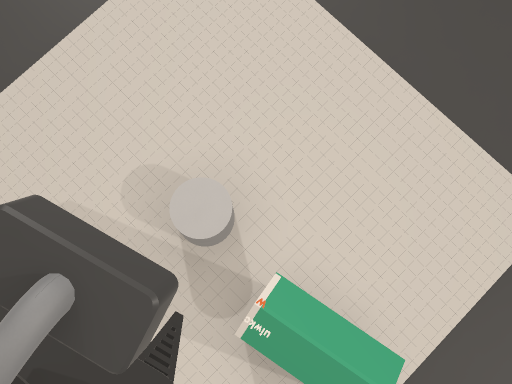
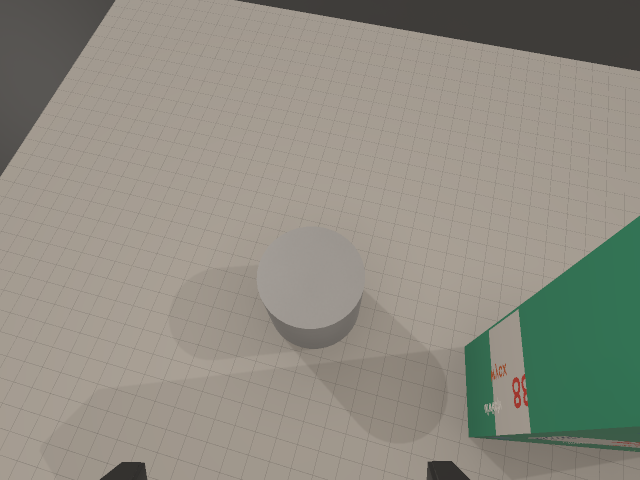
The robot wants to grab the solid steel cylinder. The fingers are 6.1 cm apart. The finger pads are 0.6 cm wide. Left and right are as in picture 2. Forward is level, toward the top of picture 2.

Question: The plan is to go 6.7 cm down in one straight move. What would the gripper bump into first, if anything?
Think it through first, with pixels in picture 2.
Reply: Path of the gripper's tip: (285, 472) to (303, 462)
Height above the table: 9.3 cm to 2.5 cm
Nothing is in the way.
Answer: Nothing
